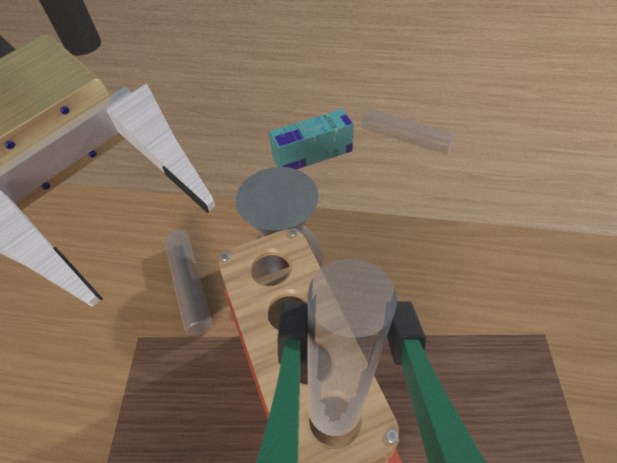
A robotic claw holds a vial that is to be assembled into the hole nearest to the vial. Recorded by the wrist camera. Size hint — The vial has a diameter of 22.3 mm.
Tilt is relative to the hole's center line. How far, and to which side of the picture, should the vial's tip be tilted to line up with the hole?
3° to the right

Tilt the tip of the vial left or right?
Right

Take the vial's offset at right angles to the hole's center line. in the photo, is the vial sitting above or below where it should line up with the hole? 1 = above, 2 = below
2

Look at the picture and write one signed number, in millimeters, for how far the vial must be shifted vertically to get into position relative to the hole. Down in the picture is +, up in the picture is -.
-4 mm

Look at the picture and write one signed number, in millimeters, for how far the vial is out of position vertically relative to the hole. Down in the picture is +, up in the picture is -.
+4 mm
